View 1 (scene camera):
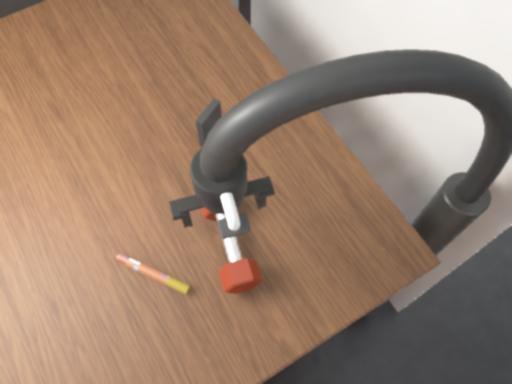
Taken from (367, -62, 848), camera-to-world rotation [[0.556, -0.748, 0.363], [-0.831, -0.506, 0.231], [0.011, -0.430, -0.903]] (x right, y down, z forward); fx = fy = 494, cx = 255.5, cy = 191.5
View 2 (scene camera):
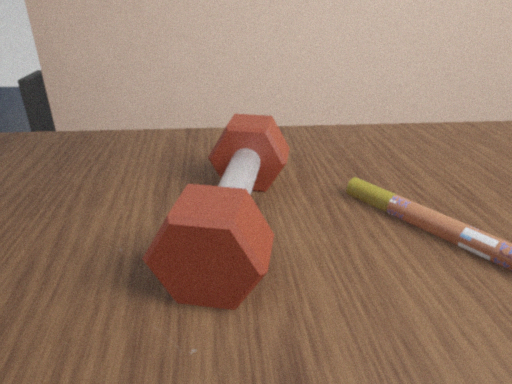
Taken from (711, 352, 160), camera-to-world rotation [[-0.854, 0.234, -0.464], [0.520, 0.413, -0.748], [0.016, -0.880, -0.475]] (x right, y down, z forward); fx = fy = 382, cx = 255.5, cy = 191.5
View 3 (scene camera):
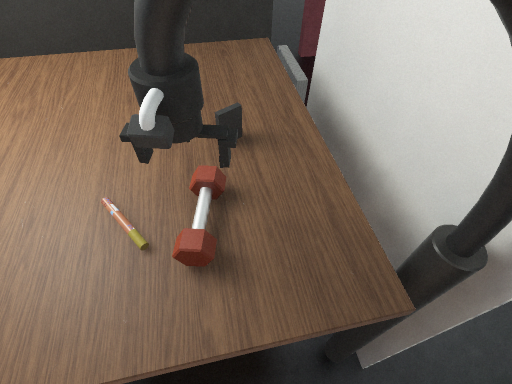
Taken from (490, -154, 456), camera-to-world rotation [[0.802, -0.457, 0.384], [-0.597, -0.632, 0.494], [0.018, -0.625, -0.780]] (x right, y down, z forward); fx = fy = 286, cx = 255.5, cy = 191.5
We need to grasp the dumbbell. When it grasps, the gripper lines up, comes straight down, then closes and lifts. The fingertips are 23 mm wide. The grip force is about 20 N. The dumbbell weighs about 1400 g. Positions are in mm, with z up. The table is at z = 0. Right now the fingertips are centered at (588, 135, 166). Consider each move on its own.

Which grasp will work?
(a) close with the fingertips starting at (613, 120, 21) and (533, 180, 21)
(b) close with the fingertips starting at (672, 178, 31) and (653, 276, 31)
(a)

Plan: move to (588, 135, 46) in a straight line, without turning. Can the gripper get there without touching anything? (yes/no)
yes
